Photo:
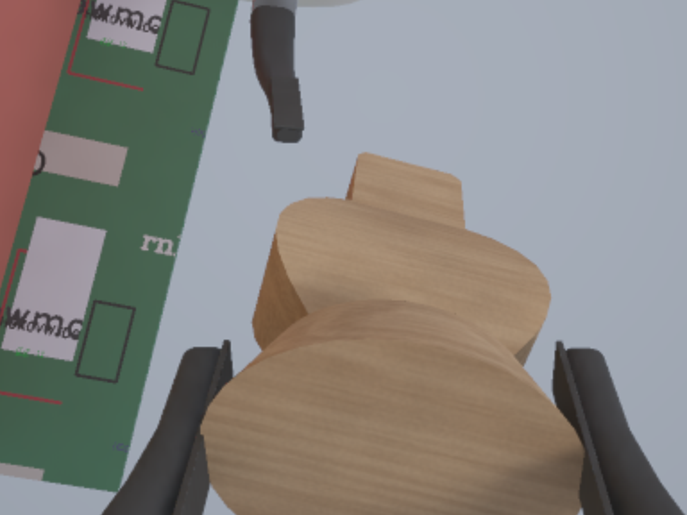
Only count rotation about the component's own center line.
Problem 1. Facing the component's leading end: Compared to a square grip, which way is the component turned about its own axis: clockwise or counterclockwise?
Counterclockwise

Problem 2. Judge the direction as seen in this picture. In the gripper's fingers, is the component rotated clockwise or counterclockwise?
Clockwise

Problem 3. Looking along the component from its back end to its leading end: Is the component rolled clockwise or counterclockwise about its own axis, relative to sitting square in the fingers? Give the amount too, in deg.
16° clockwise
